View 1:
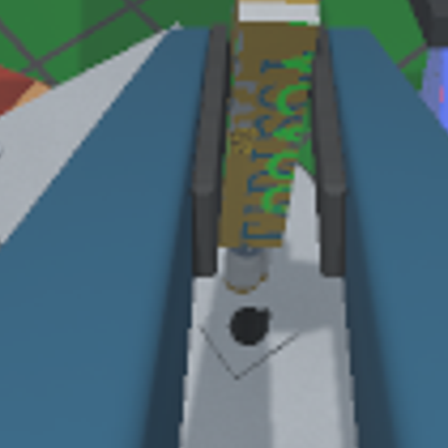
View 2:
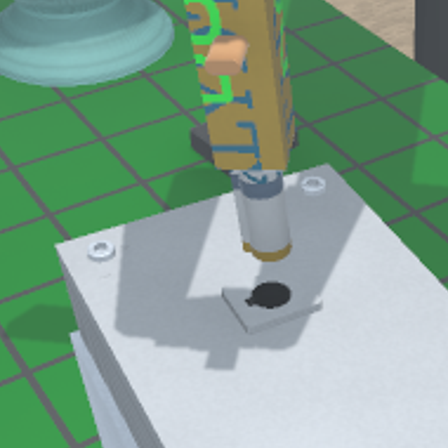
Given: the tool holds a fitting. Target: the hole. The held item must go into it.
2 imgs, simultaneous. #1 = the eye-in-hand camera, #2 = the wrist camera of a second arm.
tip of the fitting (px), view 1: (241, 276)
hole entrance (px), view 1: (248, 326)
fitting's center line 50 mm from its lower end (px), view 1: (270, 47)
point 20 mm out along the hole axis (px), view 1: (252, 256)
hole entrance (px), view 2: (271, 294)
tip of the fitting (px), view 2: (271, 249)
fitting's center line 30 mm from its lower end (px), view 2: (239, 31)
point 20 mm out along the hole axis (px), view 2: (259, 172)
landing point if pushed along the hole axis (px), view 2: (276, 306)
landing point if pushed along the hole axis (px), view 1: (240, 309)
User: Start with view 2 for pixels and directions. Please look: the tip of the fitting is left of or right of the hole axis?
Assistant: right
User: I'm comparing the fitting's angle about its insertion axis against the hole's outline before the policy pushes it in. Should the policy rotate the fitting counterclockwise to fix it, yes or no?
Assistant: Yes.
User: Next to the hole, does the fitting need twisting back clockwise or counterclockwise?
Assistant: counterclockwise
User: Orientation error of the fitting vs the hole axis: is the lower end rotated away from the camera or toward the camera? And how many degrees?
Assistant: away, 1°
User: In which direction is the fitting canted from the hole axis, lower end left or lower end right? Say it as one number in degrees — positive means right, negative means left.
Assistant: 3
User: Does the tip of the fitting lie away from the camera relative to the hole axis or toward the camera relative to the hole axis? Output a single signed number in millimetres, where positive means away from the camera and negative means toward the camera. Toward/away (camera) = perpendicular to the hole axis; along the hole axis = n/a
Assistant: -2.6
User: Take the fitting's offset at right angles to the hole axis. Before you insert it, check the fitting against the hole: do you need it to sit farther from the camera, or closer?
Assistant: Farther
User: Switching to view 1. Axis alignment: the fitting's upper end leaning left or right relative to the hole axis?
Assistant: right
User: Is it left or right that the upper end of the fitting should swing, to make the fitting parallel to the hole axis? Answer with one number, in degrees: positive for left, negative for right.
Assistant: 2
